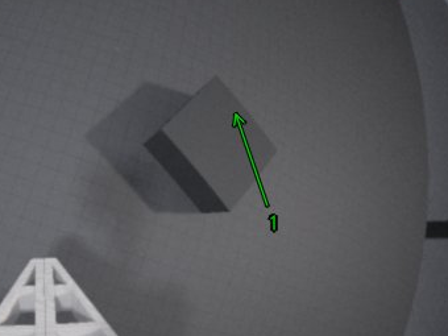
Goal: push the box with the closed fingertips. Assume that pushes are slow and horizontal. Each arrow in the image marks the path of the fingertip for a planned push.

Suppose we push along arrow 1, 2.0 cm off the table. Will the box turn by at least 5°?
Yes.
